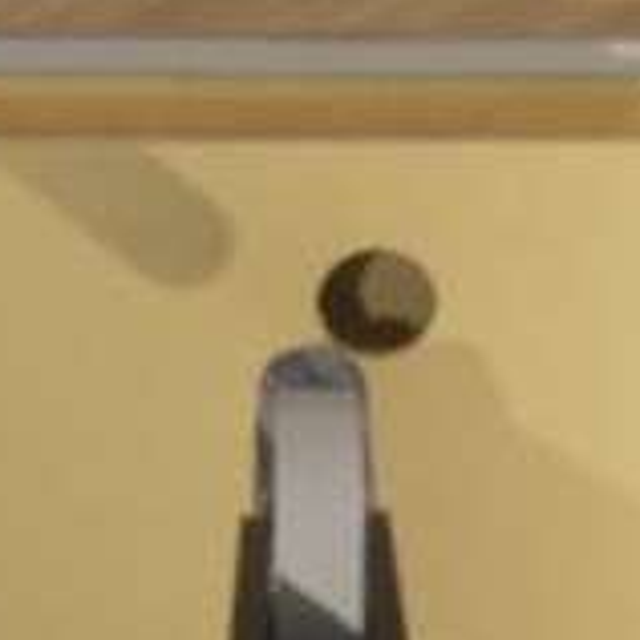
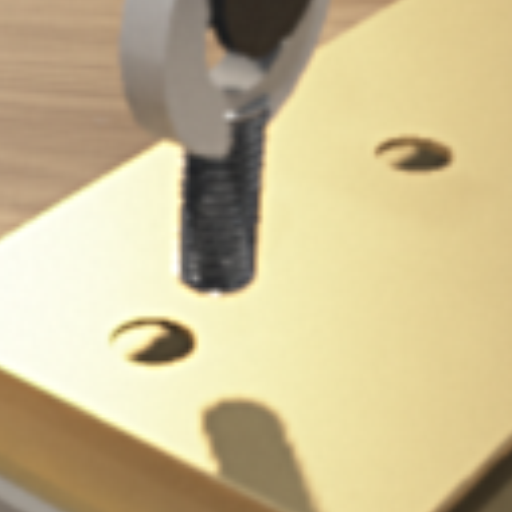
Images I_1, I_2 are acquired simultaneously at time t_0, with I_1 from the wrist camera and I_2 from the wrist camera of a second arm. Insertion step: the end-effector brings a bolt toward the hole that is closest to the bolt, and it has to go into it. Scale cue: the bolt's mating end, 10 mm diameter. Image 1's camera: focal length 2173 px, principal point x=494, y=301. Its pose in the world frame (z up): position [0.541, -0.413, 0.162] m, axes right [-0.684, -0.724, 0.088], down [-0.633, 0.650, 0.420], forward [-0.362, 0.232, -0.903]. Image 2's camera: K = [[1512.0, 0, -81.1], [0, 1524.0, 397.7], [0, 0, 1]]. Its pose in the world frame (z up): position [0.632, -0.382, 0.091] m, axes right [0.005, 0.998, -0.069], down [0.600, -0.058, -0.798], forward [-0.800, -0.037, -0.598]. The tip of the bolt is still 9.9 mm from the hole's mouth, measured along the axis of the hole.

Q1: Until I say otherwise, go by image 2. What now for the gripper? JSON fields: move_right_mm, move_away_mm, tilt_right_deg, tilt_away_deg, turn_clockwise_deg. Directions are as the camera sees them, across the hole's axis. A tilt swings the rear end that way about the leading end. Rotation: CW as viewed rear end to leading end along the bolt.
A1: {"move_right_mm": -7.1, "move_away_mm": 0.5, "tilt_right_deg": 0, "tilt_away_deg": 0, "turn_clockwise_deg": 0}
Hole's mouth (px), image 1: x=376, y=303
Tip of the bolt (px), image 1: x=311, y=390
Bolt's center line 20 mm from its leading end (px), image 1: x=314, y=504
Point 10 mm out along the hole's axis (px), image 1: x=381, y=351
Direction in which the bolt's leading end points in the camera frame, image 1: [-0.09, -0.42, 0.90]
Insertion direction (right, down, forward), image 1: [-0.09, -0.42, 0.90]
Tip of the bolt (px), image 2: x=215, y=277
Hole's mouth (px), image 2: x=153, y=341
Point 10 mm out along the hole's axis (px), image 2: x=155, y=272
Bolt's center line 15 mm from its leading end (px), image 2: x=221, y=164
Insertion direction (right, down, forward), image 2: [0.07, 0.80, 0.60]
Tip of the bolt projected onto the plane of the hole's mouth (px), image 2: x=211, y=345
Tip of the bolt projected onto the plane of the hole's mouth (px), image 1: x=310, y=341
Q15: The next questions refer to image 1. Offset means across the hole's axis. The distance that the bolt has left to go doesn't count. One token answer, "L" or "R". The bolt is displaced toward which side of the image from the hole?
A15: L
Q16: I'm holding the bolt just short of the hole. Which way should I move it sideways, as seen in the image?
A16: Right.
